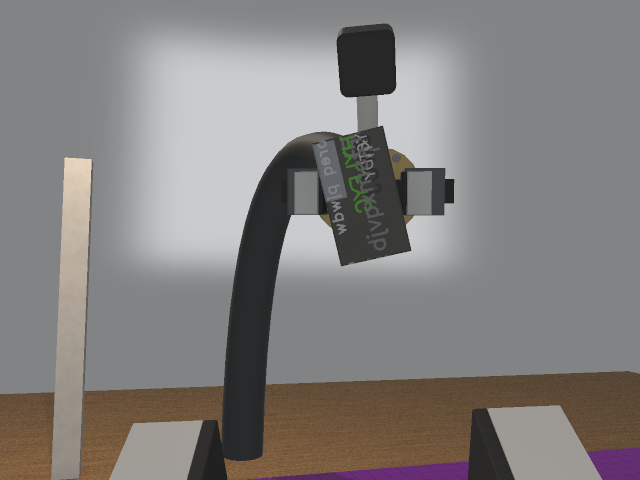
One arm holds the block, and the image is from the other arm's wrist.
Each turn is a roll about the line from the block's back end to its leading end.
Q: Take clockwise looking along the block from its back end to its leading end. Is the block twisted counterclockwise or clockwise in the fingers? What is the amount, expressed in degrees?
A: 13° clockwise
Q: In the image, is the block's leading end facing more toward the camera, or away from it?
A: Toward
